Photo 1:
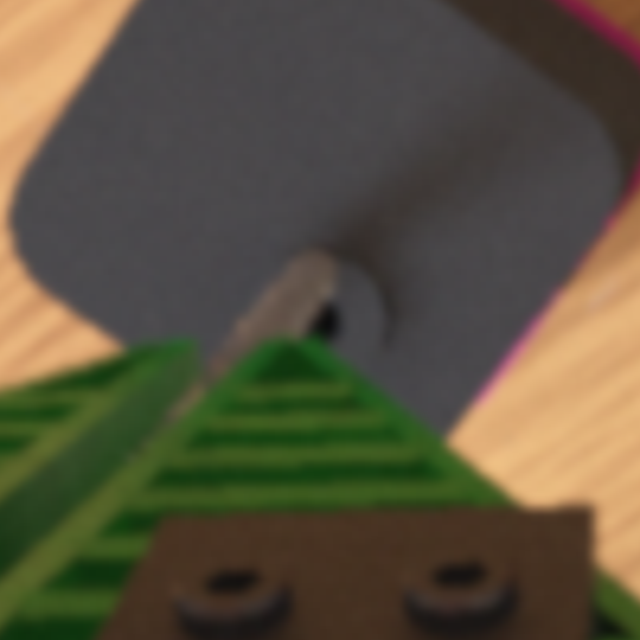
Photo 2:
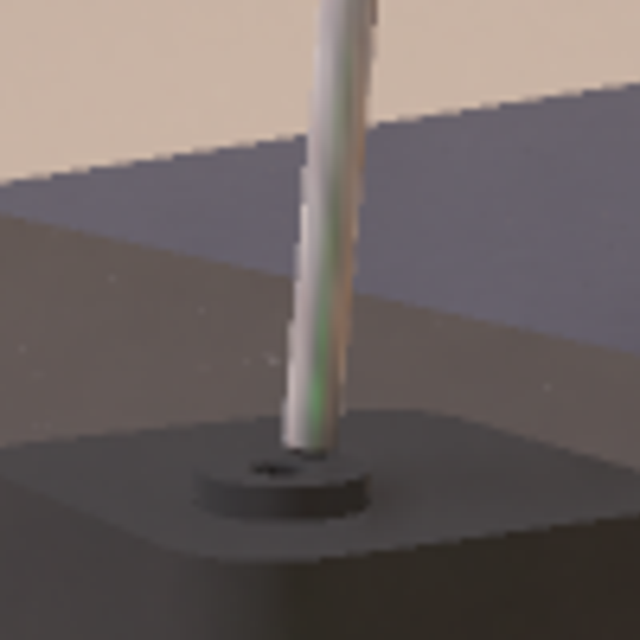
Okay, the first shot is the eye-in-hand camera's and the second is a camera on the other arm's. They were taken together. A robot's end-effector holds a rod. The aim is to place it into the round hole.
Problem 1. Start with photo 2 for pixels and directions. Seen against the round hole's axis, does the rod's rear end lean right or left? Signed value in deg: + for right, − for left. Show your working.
Tip at (309, 452)
30 mm back along its center line: (346, 27)
If it were straight, that would be at (309, 24)
The difference has a component of 36.7 px right
At about 14.48 px/mm, that's 36.7 / 14.48 = 2.5 mm
Its rear end leans asin(2.5 / 30) = 5° that way, so its tip points left
=> 5
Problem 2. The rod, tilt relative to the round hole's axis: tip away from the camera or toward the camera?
Away
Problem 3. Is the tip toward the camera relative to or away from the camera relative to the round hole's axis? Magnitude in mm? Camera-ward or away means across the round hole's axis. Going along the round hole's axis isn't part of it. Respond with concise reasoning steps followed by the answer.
Photo 2: tip at (309, 452), round hole at (283, 468)
Photo 1: tip at (315, 270), round hole at (316, 321)
Let g be the gap along the axis, d the offset away from photo 2's camera, and s the offset to the right in photo 2
s ≈ 1.9 mm
In photo 2 it looks 1.1 mm out along the axis: 0.98 g + 0.21 d = 1.1
In photo 1 it looks -3.4 mm across the axis (down is positive): -0.95 d + 0.31 s = -3.4
Solving: g = 0.2 mm, d = 4.2 mm
=> Away, 4.2 mm
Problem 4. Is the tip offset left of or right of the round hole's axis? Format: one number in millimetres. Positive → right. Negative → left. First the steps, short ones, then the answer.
Tip at (309, 452), round hole at (283, 468)
Gap along the axis ≈ 0.3 mm
Pushed straight in, it lands at (309, 456)
Its miss has a component of 26.6 px right
Scale that way ≈ 13.8 px/mm
Offset = 26.6 / 13.8 = 1.9 mm
=> 1.9
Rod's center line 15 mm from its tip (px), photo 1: (287, 308)
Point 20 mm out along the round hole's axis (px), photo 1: (253, 377)
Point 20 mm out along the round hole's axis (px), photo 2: (282, 182)
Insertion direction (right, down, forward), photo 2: [-0.01, 0.94, 0.34]
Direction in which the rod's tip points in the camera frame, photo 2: [-0.09, 0.92, 0.38]
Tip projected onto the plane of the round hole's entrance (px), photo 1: (316, 270)
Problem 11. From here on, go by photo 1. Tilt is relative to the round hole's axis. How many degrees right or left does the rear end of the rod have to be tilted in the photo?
6° left.
